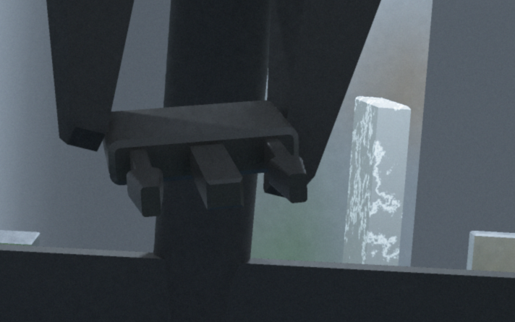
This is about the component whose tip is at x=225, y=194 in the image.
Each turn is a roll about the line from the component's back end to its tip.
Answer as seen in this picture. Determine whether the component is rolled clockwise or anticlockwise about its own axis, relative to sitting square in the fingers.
Anticlockwise
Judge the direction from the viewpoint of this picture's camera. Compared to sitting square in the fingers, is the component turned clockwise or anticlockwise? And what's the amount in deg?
19 degrees anticlockwise
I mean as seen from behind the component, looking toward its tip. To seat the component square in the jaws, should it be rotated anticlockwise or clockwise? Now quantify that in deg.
19 degrees anticlockwise
